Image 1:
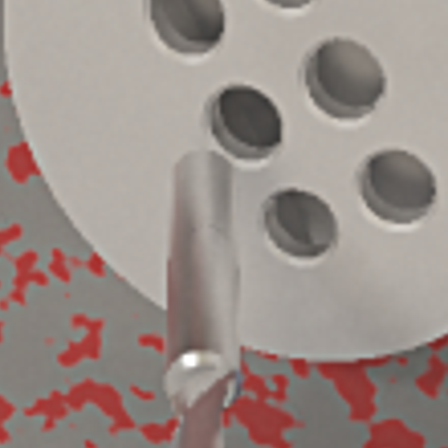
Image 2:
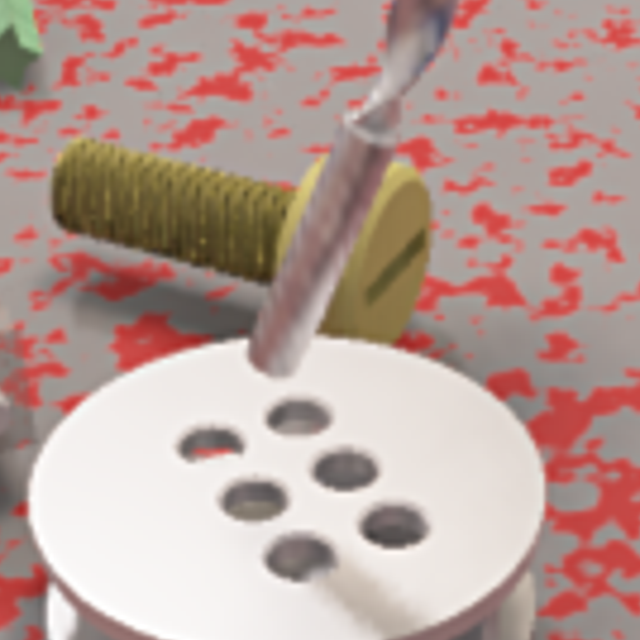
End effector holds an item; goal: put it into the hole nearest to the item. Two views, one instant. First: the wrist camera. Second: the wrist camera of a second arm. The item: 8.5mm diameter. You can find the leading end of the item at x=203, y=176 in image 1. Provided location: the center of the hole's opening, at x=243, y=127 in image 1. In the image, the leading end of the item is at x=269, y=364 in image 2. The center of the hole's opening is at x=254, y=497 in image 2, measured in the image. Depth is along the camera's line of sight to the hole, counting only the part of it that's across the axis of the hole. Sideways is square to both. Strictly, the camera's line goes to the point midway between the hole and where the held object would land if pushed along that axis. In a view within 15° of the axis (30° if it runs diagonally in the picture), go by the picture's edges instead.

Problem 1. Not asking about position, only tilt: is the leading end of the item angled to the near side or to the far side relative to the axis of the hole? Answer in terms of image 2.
far side
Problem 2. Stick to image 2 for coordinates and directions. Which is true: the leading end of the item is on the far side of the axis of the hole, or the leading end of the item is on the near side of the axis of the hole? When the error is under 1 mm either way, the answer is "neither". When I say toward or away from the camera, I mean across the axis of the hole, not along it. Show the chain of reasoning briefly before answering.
Image 2: leading end at x=269, y=364, hole at x=254, y=497
Image 1: leading end at x=203, y=176, hole at x=243, y=127
Let g be the gap along the axis, d the offset away from image 2's camera, and s the offset to the right in image 2
s ≈ 3.2 mm
In image 2 it looks 19.9 mm out along the axis: 0.79 g + 0.62 d = 19.9
In image 1 it looks 7.7 mm out along the axis: 0.55 g - 0.64 d - 0.54 s = 7.7
Solving: g = 21.9 mm, d = 4.1 mm
So: far side
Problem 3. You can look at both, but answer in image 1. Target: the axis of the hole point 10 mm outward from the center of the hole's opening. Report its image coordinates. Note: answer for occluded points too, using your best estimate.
x=217, y=161
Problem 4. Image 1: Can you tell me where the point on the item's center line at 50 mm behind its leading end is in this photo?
x=203, y=430
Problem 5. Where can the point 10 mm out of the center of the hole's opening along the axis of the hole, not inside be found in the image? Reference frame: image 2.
x=252, y=446
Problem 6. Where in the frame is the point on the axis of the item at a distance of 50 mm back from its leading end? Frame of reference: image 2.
x=394, y=76
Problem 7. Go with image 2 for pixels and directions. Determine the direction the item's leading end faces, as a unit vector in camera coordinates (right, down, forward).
[-0.35, 0.62, 0.70]
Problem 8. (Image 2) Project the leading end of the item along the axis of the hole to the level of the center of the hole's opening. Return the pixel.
x=274, y=480
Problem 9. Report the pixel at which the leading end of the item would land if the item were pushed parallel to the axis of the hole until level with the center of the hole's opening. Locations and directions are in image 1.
x=262, y=98
